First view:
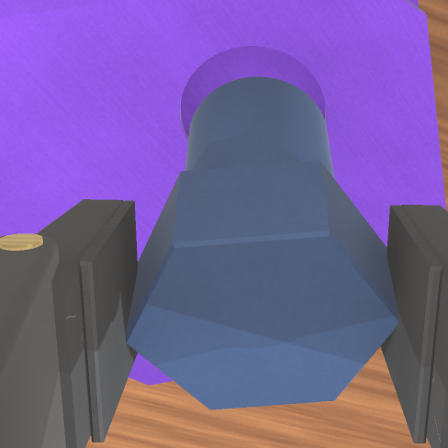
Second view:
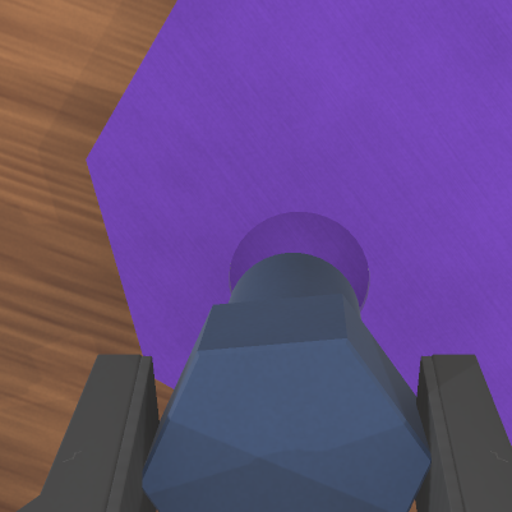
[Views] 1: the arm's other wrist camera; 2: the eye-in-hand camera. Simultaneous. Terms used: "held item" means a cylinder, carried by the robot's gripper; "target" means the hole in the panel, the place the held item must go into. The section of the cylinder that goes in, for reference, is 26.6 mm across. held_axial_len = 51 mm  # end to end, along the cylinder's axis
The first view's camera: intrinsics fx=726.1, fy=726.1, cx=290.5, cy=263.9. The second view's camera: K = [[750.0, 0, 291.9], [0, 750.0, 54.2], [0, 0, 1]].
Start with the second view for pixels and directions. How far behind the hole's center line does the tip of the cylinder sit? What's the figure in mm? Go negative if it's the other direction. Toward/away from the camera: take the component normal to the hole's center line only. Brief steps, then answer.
The second view: tip at [293, 318], hole at [299, 279]
The first view: tip at [258, 139], hole at [253, 116]
Let g be the gap along the axis, d the offset away from the second view's camera, and s the offset to the right in the second view
s ≈ -1.1 mm
In the second view it looks 7.3 mm out along the axis: 0.39 g + 0.92 d + 0.01 s = 7.3
In the first view it looks 4.3 mm out along the axis: 0.45 g - 0.89 d = 4.3
Solving: g = 13.7 mm, d = 2.1 mm
So: 2.1

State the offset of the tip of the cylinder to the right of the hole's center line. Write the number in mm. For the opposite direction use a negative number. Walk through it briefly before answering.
Tip at [293, 318], hole at [299, 279]
Gap along the axis ≈ 13.7 mm
Pushed straight in, it lands at [294, 288]
Its miss has a component of 4.9 px to the left
Scale that way ≈ 4.61 px/mm
Offset = 4.9 / 4.61 = 1.1 mm
So: -1.1

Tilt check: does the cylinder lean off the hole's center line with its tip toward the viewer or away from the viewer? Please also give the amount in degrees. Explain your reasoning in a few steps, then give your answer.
Tip at [293, 318]
50 mm back along its center line: [284, 470]
If it were straight, that would be at [289, 492]
The difference has a component of 21.1 px toward the viewer
At about 6.99 px/mm, that's 21.1 / 6.99 = 3.0 mm
Its tail end leans asin(3.0 / 50) = 3° that way, so its tip points away from the viewer
So: Away, 3 deg

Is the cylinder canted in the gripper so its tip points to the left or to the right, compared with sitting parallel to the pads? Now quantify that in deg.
Right, 1 deg

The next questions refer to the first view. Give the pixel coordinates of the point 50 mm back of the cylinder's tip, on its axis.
[262, 329]

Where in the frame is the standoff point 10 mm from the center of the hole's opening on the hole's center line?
[252, 140]

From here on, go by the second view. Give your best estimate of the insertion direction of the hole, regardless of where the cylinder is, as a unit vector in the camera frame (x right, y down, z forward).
[0.01, -0.11, 0.99]

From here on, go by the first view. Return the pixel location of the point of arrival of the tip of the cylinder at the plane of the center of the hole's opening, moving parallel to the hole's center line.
[258, 107]

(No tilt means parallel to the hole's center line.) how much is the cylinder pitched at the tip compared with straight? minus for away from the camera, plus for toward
+3°
